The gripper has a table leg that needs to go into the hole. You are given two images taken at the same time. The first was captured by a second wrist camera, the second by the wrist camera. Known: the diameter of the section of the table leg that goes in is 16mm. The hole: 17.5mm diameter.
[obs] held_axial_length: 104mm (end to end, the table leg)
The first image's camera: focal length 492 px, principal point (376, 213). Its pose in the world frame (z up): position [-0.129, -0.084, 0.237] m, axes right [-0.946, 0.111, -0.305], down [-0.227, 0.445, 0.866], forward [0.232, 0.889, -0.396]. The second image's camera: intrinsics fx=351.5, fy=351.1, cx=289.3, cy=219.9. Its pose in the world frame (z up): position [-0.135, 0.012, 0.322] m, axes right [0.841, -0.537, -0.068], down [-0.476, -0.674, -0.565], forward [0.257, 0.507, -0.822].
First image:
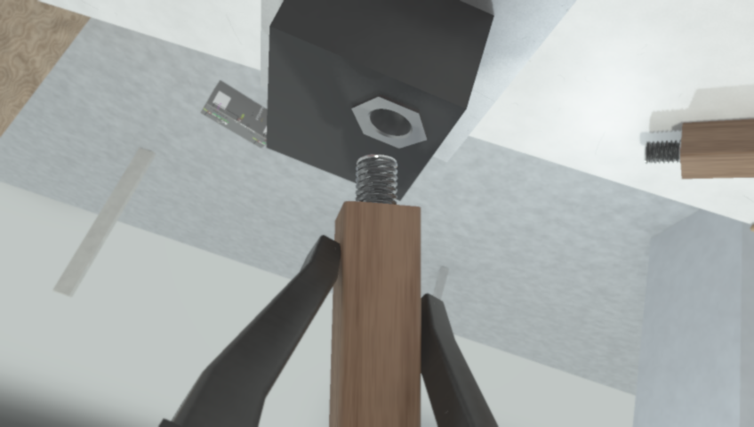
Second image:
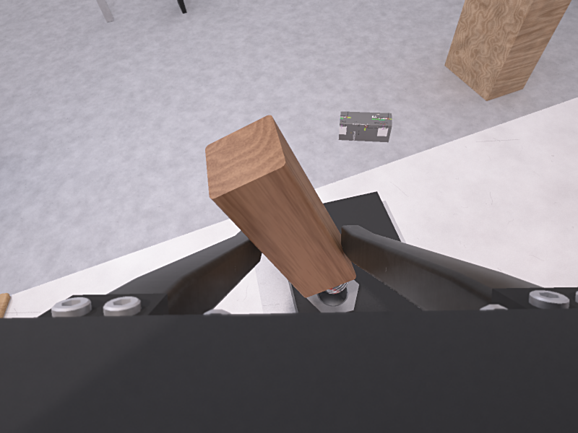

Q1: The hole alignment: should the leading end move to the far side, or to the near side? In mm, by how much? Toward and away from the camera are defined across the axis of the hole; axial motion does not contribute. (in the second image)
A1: far side, 2.4 mm
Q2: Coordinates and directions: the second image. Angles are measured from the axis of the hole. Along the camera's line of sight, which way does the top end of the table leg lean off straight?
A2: Toward the camera
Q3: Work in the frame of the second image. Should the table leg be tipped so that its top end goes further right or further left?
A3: right
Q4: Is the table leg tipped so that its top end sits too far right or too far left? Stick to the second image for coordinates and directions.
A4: left
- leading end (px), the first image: (376, 161)
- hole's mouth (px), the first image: (389, 124)
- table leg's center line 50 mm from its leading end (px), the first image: (374, 293)
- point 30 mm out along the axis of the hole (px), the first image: (366, 187)
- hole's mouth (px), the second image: (332, 290)
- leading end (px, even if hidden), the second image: (334, 280)
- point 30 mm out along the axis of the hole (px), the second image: (334, 267)
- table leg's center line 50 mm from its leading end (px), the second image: (301, 236)
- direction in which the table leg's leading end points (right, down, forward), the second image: [0.38, 0.52, 0.77]
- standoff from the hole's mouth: 19.5 mm
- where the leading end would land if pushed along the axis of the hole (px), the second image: (333, 294)
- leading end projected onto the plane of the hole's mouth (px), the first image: (391, 121)
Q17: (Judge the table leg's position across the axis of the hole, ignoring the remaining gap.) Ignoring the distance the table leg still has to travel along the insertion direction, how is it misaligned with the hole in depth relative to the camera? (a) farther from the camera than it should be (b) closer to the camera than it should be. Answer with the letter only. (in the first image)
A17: b
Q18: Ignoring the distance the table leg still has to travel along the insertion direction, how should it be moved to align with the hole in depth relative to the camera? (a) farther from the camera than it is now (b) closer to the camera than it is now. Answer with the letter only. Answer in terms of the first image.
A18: a
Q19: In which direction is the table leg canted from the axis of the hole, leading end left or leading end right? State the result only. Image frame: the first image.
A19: left
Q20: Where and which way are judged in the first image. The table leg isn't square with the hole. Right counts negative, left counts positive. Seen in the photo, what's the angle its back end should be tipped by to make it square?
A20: 18°
